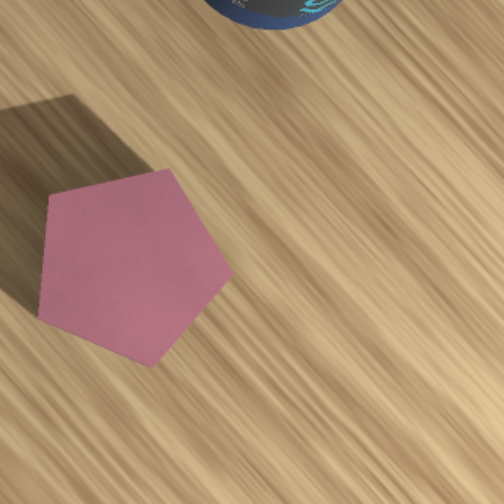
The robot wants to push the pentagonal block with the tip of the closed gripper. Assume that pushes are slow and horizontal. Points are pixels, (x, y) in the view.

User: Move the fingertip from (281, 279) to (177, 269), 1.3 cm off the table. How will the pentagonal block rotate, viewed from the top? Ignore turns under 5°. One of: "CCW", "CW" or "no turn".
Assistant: no turn
